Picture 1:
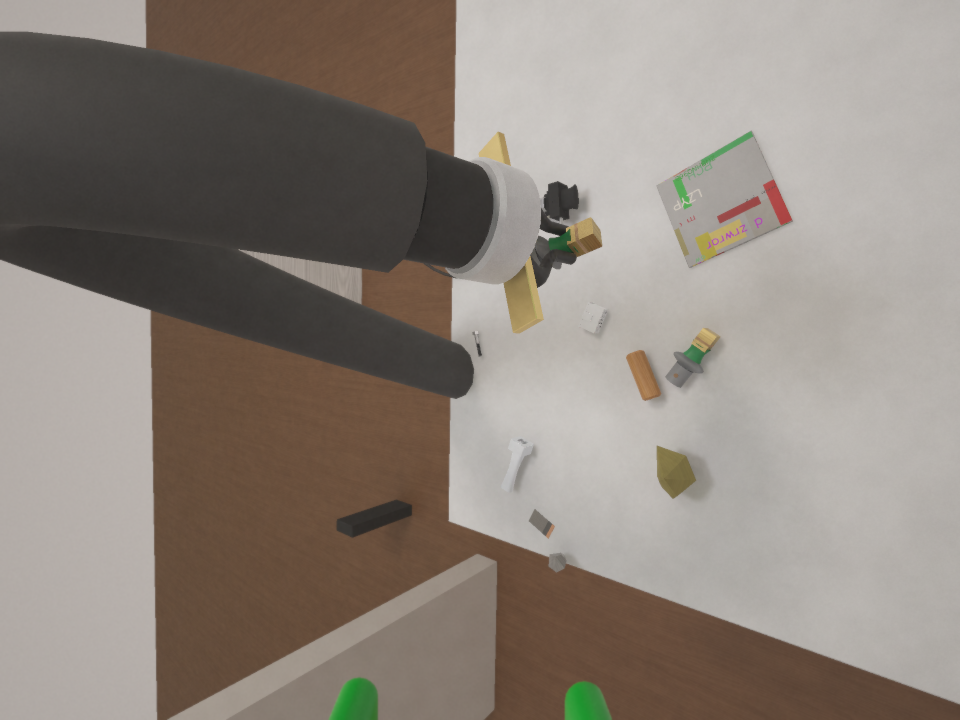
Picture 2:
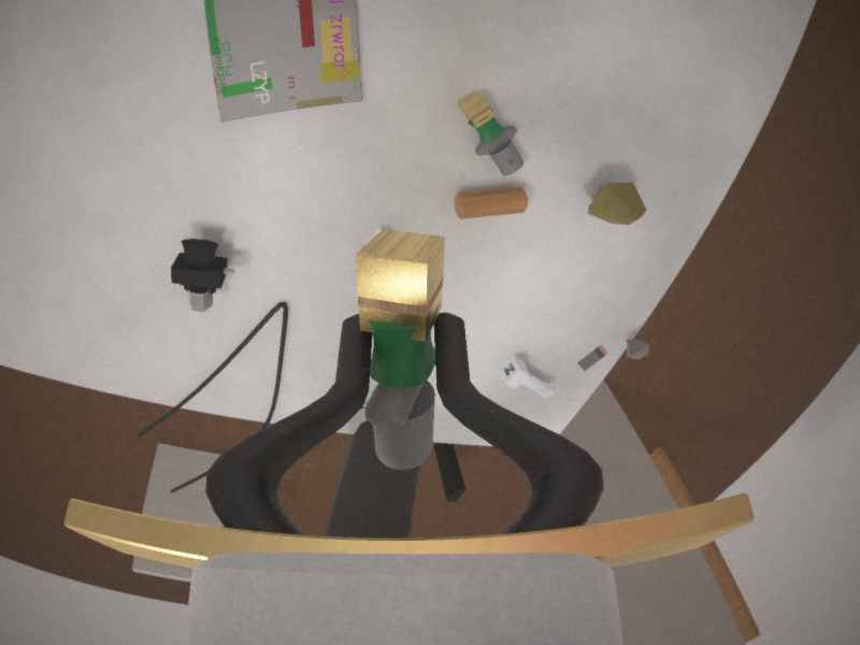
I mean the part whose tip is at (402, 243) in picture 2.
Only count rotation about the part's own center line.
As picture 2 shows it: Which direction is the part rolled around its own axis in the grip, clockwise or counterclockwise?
Clockwise
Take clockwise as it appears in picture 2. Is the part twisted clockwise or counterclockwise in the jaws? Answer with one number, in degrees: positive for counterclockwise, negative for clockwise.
-17
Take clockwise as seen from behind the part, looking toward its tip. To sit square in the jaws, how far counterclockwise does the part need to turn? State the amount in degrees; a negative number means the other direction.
-17
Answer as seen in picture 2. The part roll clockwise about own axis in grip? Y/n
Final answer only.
Yes
